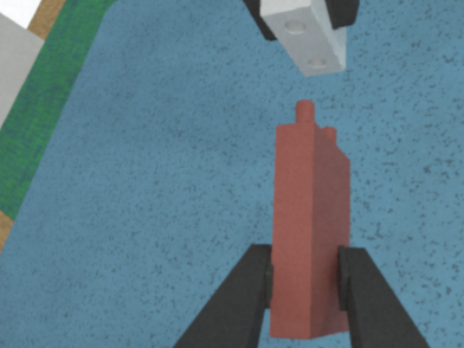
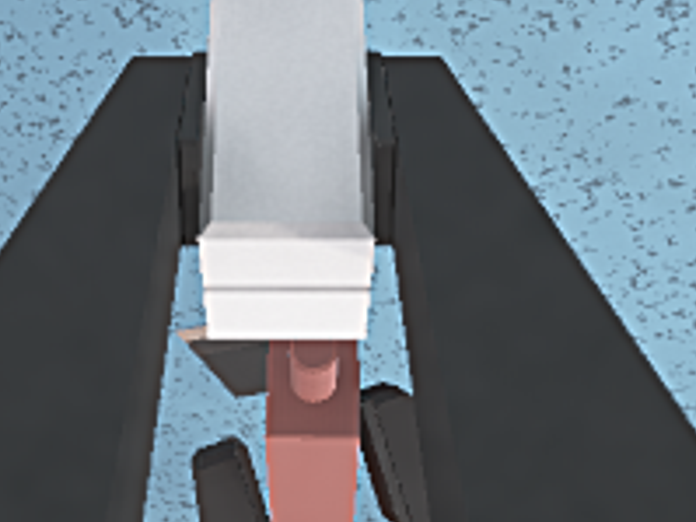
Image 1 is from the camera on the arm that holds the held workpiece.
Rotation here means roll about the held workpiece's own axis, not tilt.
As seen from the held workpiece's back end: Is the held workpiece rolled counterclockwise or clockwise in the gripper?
Counterclockwise
